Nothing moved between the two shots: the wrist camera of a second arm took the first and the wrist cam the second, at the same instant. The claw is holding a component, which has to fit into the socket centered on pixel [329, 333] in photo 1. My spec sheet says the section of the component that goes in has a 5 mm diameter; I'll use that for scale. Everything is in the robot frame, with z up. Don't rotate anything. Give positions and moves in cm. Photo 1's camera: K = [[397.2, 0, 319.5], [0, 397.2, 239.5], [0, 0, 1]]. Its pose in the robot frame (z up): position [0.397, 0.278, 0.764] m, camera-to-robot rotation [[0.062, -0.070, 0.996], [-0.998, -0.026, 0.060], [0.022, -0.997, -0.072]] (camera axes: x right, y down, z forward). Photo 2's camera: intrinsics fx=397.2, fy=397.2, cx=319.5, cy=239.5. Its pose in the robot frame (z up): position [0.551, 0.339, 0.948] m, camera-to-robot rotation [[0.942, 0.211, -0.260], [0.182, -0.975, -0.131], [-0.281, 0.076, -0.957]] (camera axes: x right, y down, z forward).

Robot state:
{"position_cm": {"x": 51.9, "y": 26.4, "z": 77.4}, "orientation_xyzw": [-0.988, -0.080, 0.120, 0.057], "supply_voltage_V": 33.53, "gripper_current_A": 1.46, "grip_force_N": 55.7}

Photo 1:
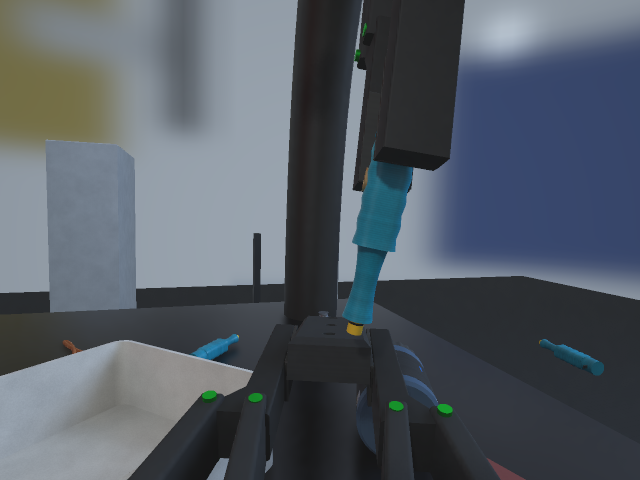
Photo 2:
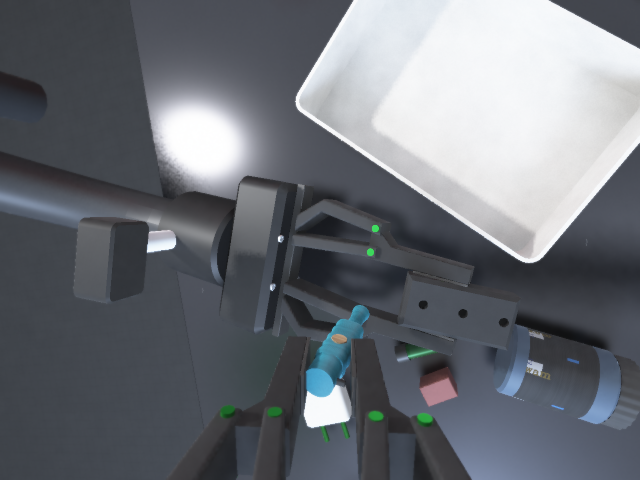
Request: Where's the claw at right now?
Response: {"x": 51.9, "y": 26.4, "z": 77.4}
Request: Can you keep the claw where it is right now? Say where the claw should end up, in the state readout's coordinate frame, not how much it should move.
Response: {"x": 51.9, "y": 26.4, "z": 77.4}
